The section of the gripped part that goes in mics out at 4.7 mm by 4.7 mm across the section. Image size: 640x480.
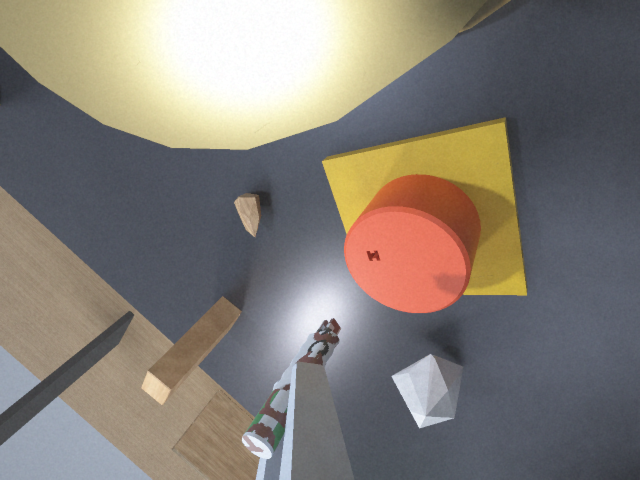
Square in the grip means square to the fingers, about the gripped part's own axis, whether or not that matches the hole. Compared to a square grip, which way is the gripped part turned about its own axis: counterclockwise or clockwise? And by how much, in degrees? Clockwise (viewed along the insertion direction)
Hard to tell from this view: somewhere between 37° clockwise and 9° clockwise. A closer look or another angle would help.
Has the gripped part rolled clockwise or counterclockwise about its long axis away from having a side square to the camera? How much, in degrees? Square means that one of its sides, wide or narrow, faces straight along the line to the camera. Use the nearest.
Can't tell exactly from this view: somewhere between 38° clockwise and 11° clockwise. A closer look or another angle would help.
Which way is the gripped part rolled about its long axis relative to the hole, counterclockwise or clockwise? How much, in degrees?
Unclear from this view: probably between 1° counterclockwise and 29° counterclockwise. I'd look again from closer, or from another side.
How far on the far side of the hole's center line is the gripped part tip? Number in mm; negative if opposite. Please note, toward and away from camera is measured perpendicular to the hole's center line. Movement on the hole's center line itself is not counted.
-1
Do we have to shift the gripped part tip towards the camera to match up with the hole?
no
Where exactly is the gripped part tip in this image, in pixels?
(332, 324)
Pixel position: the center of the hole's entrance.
(373, 255)
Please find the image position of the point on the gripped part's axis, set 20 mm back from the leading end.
(305, 368)
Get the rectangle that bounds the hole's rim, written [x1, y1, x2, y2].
[366, 250, 380, 260]
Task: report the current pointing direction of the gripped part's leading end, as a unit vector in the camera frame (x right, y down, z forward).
[0.44, -0.50, 0.74]
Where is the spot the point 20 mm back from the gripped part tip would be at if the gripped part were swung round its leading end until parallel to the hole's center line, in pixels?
(305, 369)
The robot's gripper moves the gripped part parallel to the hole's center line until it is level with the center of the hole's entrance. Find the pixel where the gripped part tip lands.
(375, 254)
